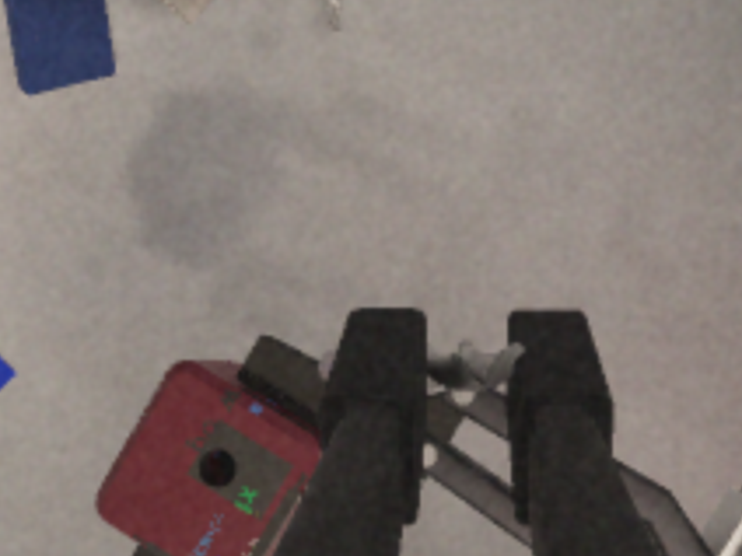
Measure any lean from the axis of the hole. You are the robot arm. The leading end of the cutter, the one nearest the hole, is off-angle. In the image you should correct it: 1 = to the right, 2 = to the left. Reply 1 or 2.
1
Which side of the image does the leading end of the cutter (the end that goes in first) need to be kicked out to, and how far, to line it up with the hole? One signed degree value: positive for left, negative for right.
-20.2°
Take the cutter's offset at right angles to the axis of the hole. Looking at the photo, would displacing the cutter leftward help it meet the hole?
Yes
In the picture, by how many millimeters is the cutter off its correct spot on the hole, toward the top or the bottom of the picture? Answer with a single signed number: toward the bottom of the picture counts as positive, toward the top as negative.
-20 mm
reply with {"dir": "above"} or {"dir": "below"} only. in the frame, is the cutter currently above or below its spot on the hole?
{"dir": "above"}
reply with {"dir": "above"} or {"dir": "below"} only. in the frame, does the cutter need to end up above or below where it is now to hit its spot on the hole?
{"dir": "below"}
